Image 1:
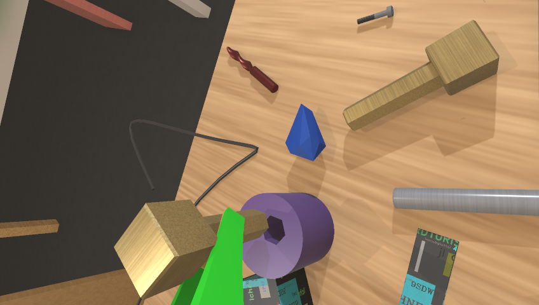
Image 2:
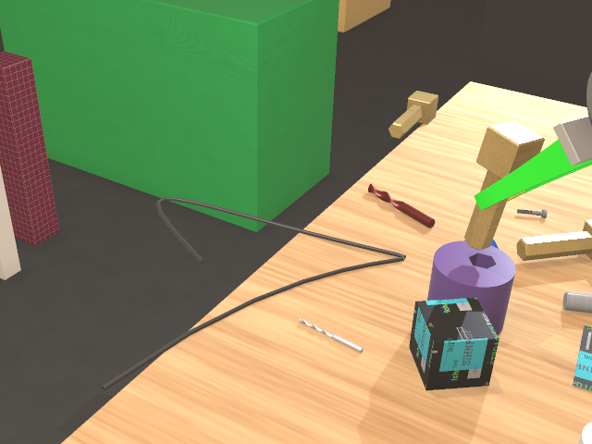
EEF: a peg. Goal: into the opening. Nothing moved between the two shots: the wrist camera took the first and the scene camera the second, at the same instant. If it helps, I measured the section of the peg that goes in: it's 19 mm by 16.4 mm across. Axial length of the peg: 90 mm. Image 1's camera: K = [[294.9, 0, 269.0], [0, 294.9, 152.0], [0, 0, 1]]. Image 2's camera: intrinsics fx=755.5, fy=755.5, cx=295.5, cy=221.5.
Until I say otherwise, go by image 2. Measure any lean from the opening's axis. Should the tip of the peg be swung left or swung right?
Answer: It should be swung right.
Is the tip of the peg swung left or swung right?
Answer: It's swung left.
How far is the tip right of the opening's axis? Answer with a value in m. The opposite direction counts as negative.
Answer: -0.0062
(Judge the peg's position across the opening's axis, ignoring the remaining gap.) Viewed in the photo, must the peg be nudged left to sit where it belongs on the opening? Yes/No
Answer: No
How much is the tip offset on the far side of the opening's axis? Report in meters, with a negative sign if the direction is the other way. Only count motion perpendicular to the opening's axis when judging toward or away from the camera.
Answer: 0.0044
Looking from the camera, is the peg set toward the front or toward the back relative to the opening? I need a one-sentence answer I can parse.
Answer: It is set toward the back.
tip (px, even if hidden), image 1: (257, 222)
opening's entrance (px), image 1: (273, 229)
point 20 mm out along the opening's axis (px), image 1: (254, 233)
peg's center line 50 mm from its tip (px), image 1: (208, 235)
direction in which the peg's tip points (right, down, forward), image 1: [0.47, 0.08, 0.88]
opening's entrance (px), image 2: (482, 260)
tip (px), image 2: (476, 243)
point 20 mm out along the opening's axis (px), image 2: (487, 237)
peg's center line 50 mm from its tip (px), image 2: (497, 184)
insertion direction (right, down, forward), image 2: [-0.03, 0.85, 0.53]
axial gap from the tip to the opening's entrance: 0.0106 m
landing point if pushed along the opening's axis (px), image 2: (474, 255)
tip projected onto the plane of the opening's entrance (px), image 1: (266, 221)
